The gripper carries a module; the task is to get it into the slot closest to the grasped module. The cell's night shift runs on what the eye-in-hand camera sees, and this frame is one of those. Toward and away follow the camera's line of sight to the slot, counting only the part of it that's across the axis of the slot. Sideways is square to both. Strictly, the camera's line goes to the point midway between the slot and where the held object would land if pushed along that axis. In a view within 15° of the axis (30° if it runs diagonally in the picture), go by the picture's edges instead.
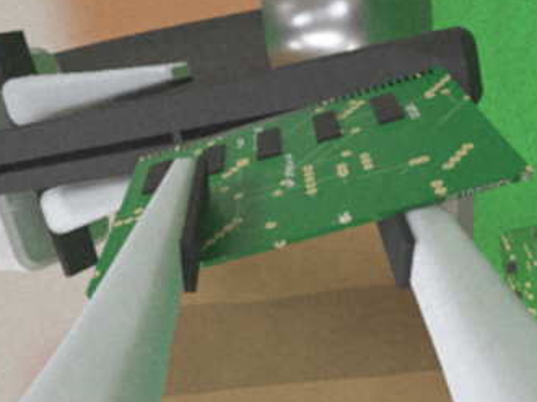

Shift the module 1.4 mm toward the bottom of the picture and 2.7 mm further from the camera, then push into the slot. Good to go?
Not yet. Swing the module's tail end 20° toward the top of the picture and 17° further from the camera, pivoting on its leading end. Then make that move, and push it straight in.
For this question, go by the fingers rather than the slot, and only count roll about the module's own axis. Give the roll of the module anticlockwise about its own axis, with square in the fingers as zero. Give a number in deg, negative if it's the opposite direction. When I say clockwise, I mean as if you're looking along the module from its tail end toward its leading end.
17
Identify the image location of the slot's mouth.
(301, 113)
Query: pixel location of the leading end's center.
(285, 115)
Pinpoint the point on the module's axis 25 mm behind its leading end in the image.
(290, 156)
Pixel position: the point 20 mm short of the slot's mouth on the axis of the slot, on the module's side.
(273, 127)
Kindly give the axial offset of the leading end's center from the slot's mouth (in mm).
16.3 mm
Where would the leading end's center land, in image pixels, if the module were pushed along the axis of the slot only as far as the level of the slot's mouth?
(307, 105)
